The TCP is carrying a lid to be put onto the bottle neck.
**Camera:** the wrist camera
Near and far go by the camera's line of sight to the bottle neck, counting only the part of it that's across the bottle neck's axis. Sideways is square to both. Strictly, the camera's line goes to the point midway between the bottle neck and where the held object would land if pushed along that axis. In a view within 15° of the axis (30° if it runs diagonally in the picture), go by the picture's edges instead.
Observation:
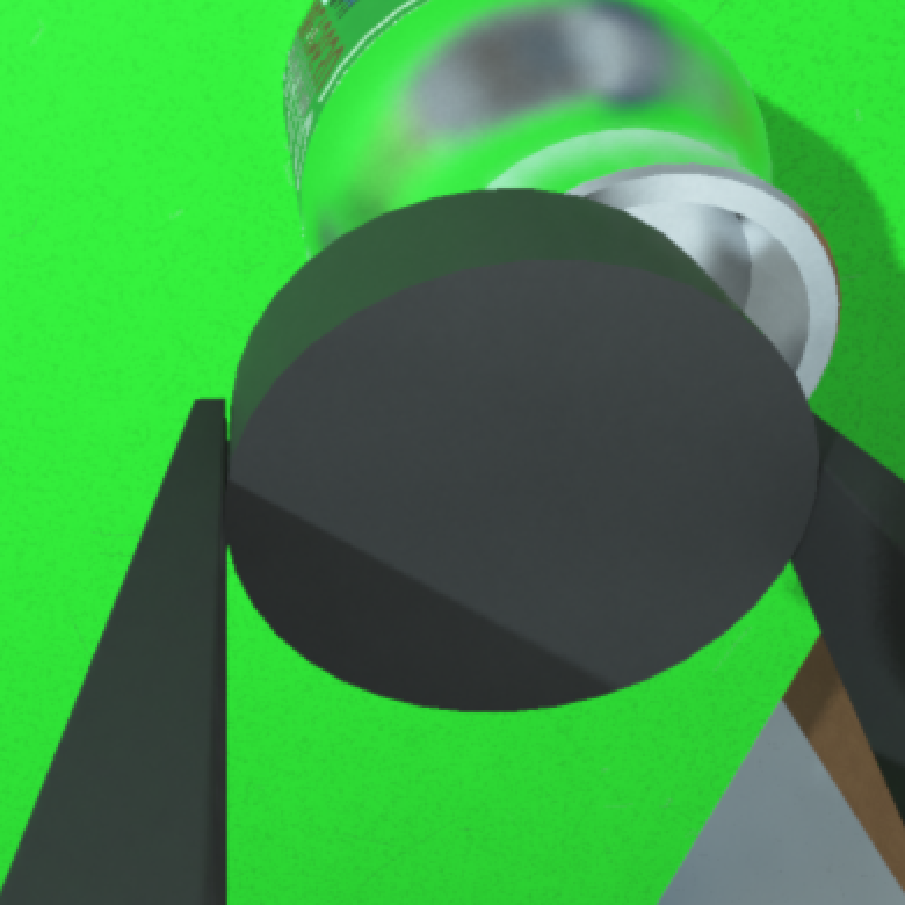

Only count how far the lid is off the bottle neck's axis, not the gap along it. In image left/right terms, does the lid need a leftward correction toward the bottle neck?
No
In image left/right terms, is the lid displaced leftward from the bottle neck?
Yes
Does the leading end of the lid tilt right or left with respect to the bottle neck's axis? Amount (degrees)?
right, 3°
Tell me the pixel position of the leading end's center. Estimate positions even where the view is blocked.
(480, 416)
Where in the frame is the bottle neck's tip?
(645, 351)
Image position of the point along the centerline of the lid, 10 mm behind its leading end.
(503, 482)
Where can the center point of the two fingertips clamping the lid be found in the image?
(482, 406)
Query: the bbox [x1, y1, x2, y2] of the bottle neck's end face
[457, 174, 837, 500]
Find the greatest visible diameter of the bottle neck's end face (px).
393 px
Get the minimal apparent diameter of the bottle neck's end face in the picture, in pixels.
308 px
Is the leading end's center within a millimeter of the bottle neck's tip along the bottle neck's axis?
no
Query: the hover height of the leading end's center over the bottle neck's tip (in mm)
13 mm
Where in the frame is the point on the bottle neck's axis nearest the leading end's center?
(696, 413)
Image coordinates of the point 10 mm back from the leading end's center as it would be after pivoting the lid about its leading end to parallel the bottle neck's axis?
(507, 480)
